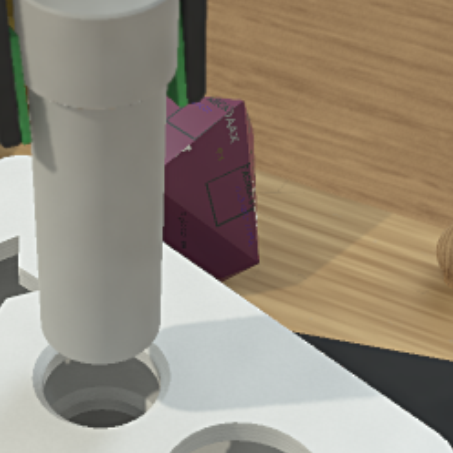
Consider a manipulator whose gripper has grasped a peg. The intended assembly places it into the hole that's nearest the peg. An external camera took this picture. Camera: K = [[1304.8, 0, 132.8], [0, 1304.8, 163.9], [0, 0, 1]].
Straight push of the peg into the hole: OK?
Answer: Yes. It's lined up and straight, so push it straight in.
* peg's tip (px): (100, 319)
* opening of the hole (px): (101, 375)
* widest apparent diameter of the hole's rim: 119 px
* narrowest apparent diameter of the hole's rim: 89 px
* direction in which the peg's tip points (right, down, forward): [-0.01, 0.78, 0.63]
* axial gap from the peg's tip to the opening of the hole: 0.0167 m
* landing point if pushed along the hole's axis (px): (101, 375)
